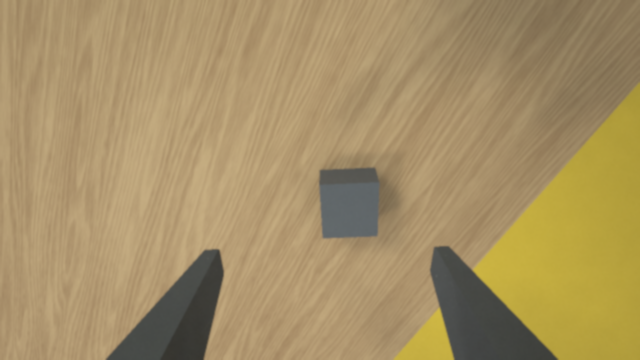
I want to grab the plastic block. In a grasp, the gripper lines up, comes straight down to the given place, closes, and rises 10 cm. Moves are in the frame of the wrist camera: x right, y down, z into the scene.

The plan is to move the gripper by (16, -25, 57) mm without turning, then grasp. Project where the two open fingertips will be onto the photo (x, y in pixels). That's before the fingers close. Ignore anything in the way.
(272, 201) and (430, 198)

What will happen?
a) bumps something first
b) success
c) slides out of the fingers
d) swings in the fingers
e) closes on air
b

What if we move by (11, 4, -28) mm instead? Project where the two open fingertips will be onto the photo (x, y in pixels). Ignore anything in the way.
(229, 288) and (482, 285)

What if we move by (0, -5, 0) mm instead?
(222, 250) and (431, 247)

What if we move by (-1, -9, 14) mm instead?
(227, 237) and (420, 234)

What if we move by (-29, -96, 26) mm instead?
(180, 70) and (362, 67)

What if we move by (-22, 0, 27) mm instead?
(194, 249) and (374, 247)

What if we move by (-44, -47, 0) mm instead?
(128, 159) and (337, 156)

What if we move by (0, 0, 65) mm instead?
(249, 238) and (400, 236)
